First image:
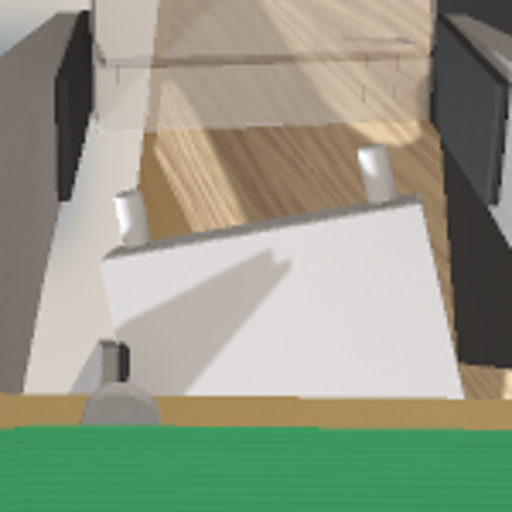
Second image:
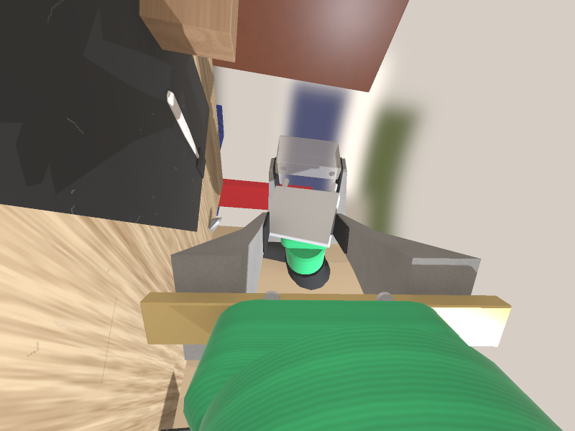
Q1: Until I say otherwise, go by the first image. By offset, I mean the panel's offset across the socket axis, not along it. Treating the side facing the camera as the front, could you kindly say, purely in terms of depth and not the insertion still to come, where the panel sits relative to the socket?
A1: In front of it
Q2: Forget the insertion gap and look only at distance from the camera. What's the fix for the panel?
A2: Move it away from the camera.
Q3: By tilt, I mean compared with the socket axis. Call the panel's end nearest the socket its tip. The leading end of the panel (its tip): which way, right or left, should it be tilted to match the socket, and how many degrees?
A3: Right, 14°
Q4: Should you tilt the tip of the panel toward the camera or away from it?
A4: toward
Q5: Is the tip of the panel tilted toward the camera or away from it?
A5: away
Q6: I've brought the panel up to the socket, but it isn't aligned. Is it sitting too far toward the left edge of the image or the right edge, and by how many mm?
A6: The left edge, 1.9 mm
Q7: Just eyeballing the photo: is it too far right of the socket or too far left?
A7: It's too far left.
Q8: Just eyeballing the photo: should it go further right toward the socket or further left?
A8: It should go further right.
